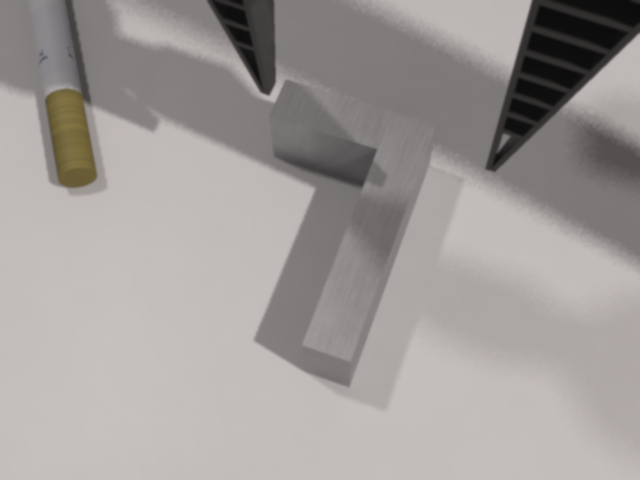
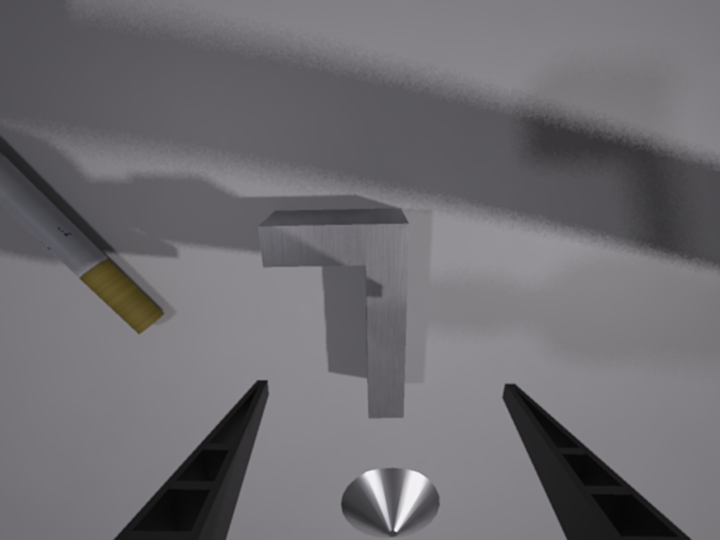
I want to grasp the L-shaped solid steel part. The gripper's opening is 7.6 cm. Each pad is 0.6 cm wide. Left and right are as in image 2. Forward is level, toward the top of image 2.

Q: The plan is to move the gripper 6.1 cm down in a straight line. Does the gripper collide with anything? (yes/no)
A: no
